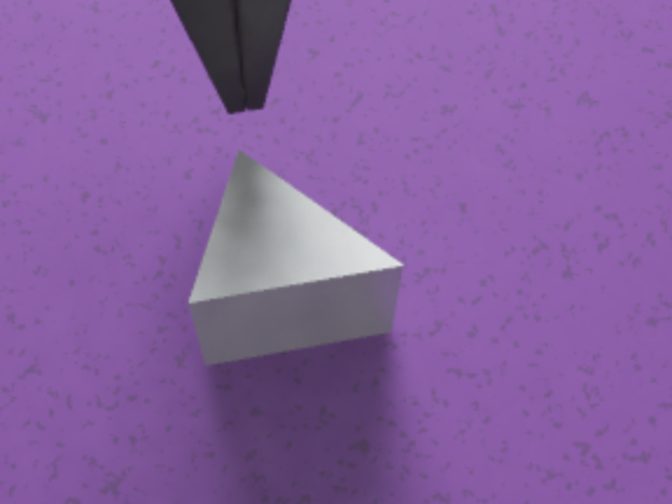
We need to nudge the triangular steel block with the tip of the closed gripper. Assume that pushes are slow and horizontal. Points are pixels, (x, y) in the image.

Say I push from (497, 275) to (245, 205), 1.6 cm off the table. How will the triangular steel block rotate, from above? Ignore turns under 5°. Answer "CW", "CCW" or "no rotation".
CCW
